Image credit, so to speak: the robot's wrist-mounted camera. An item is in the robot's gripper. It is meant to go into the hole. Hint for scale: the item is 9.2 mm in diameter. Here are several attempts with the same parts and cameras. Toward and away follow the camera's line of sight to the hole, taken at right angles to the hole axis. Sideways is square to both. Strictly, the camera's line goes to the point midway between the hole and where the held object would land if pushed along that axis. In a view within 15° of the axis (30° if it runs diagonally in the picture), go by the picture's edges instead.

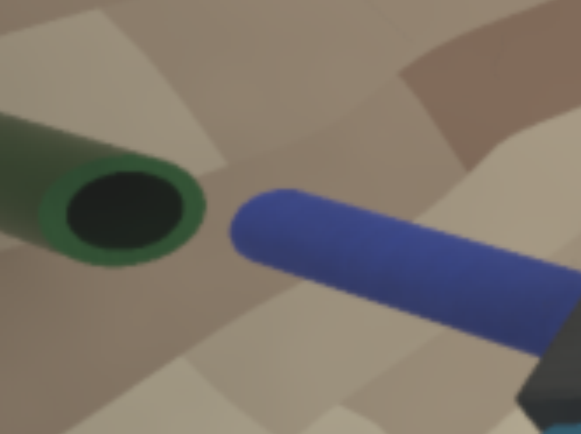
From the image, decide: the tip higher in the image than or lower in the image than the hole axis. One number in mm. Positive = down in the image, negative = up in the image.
-3.6

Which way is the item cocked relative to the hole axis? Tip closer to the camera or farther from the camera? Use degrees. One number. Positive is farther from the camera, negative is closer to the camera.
0

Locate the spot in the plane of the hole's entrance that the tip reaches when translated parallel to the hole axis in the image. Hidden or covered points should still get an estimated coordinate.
(151, 186)

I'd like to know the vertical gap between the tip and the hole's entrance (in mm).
26.3 mm

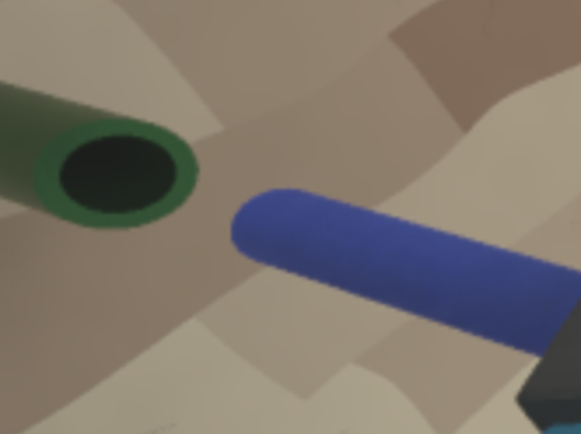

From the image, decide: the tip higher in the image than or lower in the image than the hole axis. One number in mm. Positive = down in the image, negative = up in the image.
0.1

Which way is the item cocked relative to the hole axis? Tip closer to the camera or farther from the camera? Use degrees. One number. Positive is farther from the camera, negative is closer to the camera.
0

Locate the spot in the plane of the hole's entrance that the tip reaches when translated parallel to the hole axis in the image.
(136, 180)

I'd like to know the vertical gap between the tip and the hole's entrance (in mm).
29.9 mm

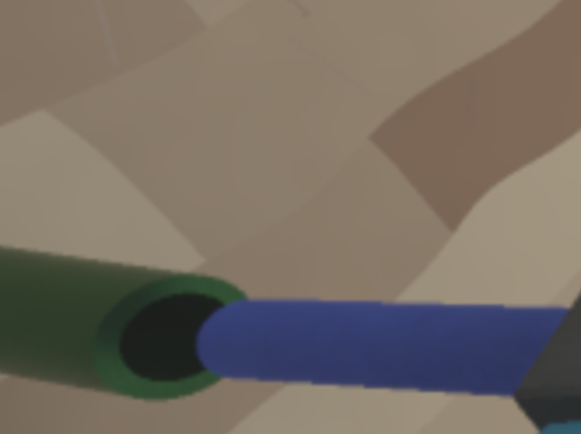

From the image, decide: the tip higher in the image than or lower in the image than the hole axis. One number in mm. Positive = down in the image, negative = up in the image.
-1.1

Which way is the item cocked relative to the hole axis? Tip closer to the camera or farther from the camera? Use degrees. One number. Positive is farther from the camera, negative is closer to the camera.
6

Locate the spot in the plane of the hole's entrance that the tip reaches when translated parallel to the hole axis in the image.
(196, 329)

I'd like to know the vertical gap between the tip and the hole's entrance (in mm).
8.1 mm

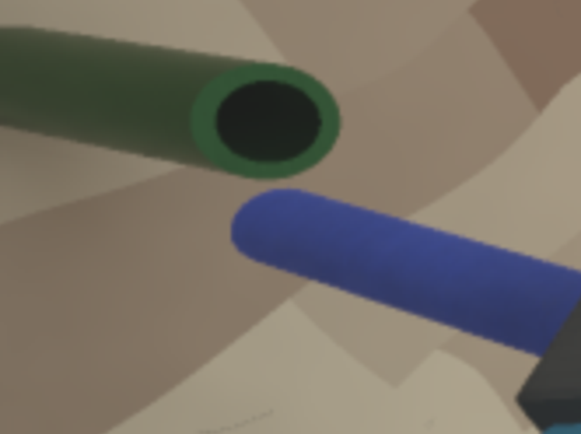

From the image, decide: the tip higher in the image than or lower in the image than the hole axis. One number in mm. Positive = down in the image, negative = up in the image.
11.9

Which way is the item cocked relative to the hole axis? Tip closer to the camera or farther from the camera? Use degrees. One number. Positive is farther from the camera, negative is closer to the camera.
1

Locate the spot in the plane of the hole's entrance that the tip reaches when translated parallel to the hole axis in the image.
(239, 216)

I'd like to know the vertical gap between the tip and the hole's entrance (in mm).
7.7 mm

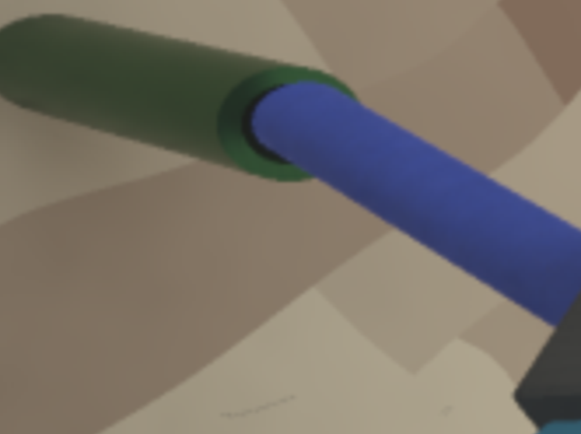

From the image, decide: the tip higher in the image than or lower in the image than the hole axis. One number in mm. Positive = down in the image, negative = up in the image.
-0.9

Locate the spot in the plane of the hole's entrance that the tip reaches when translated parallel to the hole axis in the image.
(270, 110)

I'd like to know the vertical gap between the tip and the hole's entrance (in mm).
6.4 mm

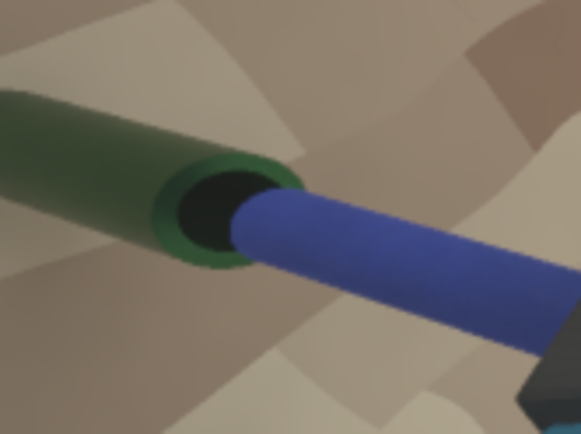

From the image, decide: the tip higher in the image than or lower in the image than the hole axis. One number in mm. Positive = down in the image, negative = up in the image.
0.1

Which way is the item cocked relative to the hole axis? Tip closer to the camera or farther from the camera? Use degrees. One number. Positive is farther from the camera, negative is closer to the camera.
0

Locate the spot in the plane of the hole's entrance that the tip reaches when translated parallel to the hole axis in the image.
(234, 211)

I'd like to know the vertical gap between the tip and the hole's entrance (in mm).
9.1 mm

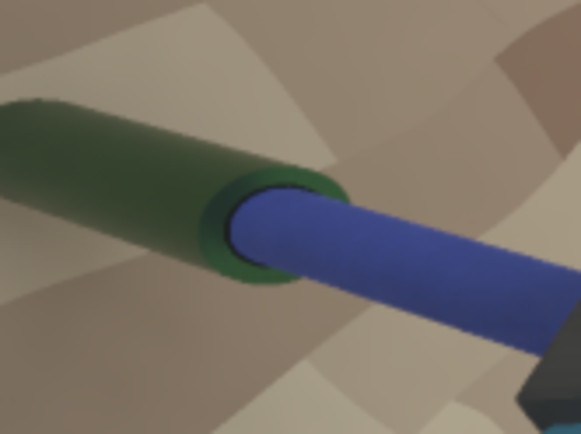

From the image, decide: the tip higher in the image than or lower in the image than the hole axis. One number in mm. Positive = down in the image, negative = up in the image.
0.0

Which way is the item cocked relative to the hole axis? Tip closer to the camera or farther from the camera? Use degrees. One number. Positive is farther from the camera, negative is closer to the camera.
0

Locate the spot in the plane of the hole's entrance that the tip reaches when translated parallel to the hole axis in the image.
(281, 225)

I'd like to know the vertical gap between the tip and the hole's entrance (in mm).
0.1 mm

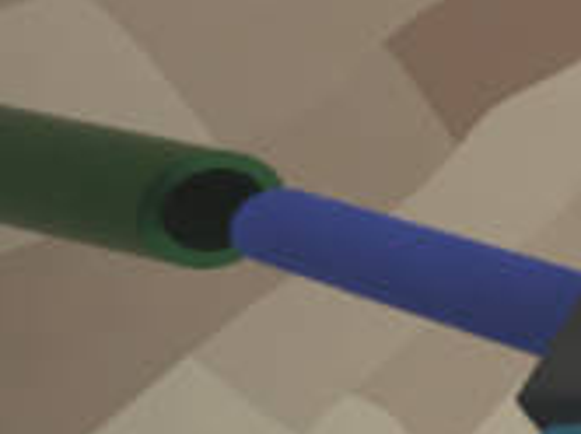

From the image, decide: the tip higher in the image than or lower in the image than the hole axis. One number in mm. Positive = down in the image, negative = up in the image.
0.2

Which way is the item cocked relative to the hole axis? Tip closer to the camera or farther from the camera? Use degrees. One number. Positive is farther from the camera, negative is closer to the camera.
7

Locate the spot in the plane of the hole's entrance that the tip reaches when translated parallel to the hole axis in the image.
(219, 212)

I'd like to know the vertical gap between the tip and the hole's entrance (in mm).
9.4 mm
